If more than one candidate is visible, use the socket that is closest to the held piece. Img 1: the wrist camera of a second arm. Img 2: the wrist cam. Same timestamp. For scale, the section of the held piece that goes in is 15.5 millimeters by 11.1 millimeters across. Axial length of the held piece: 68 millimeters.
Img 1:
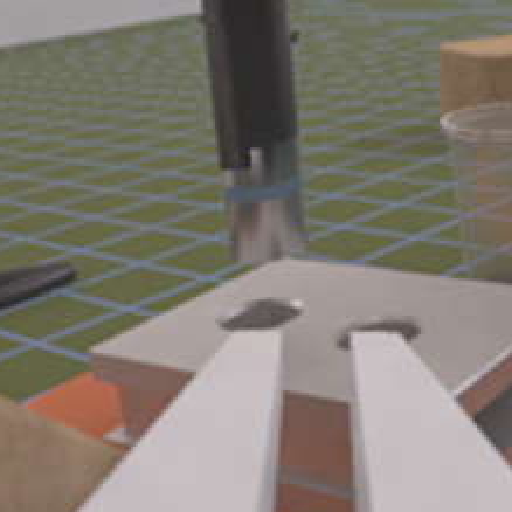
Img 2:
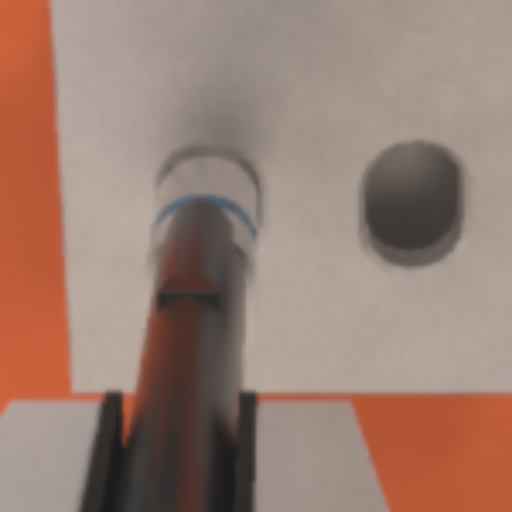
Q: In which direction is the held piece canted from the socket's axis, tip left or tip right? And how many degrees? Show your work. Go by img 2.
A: Tip at [208, 218]
50 mm back along its center line: [180, 496]
If it were straight, that would be at [179, 497]
The difference has a component of 0.2 px right
At about 13.02 px/mm, that's 0.2 / 13.02 = 0.0 mm
Its back end leans asin(0.0 / 50) = 0° that way
So: 0°

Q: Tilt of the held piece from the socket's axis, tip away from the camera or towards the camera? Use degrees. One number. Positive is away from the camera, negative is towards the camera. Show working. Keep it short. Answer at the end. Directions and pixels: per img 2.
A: Tip at [208, 218]
50 mm back along its center line: [180, 496]
If it were straight, that would be at [179, 497]
The difference has a component of 0.8 px towards the camera
At about 10.97 px/mm, that's 0.8 / 10.97 = 0.1 mm
Its back end leans asin(0.1 / 50) = 0° that way
So: 0

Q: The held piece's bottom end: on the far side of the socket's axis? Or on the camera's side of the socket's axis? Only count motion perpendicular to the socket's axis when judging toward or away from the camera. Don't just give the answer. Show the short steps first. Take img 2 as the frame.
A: Img 2: tip at [208, 218], socket at [210, 210]
Img 1: tip at [270, 251], socket at [261, 314]
Let g be the gap along the axis, d the offset away from img 2's camera, and s the offset to the right in img 2
s ≈ -0.2 mm
In img 2 it looks 0.8 mm out along the axis: 0.42 g + 0.91 d = 0.8
In img 1 it looks 10.8 mm out along the axis: 0.95 g - 0.23 d - 0.23 s = 10.8
Solving: g = 10.4 mm, d = -3.9 mm
So: Camera's side

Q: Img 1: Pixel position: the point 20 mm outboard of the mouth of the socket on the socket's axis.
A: [249, 204]

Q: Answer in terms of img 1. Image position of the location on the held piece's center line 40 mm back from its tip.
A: [247, 15]

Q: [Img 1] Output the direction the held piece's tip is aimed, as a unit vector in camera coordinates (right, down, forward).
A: [0.08, 0.92, 0.39]

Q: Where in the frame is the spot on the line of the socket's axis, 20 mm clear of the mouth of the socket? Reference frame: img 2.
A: [202, 290]

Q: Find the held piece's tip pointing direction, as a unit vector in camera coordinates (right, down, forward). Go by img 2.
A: [0.00, -0.32, 0.95]

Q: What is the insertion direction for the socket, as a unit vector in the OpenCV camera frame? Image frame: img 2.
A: [0.00, -0.33, 0.95]

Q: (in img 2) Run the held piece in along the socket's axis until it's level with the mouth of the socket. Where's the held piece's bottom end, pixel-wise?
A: [212, 180]

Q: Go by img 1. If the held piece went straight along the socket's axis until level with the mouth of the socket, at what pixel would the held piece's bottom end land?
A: [275, 307]

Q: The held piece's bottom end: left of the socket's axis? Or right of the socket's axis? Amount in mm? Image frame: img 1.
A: Right, 2.7 mm
